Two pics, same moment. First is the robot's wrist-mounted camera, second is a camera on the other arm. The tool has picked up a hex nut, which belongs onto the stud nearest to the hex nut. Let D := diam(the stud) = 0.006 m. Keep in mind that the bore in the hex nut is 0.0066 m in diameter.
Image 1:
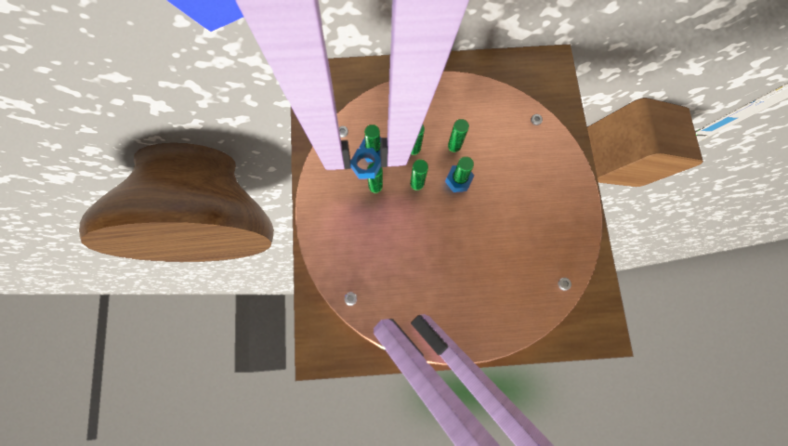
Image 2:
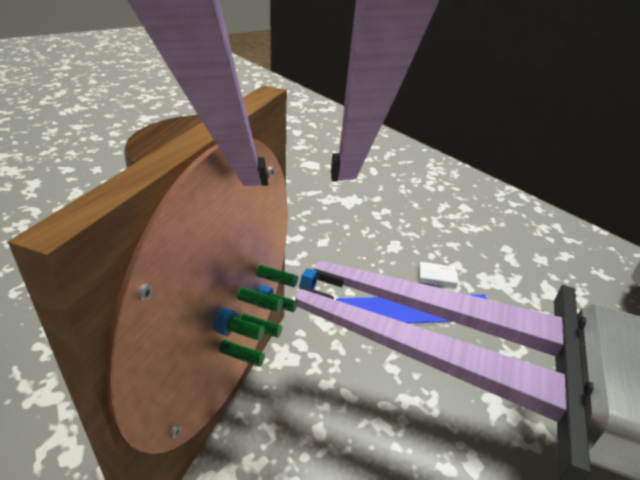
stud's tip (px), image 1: (374, 169)
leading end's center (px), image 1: (366, 166)
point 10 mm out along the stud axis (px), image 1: (374, 158)
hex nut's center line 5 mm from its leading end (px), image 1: (365, 160)
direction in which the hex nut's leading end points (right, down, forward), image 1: [-0.01, 0.30, 0.95]
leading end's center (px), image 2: (303, 279)
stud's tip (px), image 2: (296, 281)
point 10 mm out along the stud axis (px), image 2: (317, 287)
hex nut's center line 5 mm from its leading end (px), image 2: (313, 282)
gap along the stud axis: 2.2 mm
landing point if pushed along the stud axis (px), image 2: (298, 278)
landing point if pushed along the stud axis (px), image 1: (366, 168)

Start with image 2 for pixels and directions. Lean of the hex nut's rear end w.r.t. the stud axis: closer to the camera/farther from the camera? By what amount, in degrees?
1° farther

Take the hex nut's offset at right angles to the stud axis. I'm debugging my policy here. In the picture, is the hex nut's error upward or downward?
Upward

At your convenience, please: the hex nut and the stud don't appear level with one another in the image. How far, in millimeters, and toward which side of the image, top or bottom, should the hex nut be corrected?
Toward the bottom, 1.8 mm

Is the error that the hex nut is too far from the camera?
Yes

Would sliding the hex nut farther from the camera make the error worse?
Yes
